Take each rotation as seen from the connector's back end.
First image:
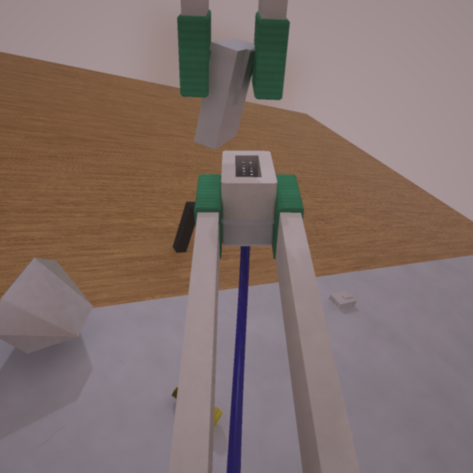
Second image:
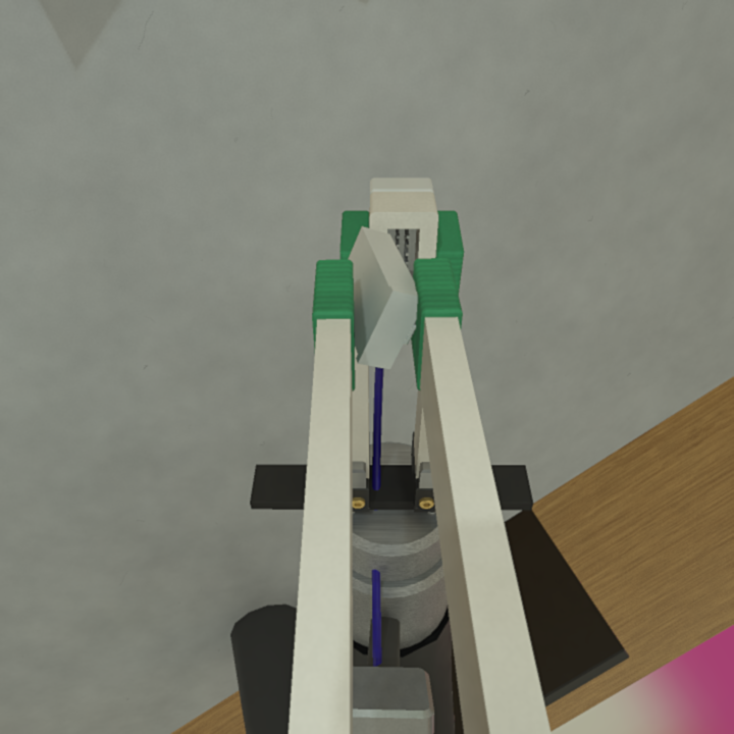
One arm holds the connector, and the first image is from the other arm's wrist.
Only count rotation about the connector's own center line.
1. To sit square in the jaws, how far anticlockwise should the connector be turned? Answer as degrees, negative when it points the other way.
23
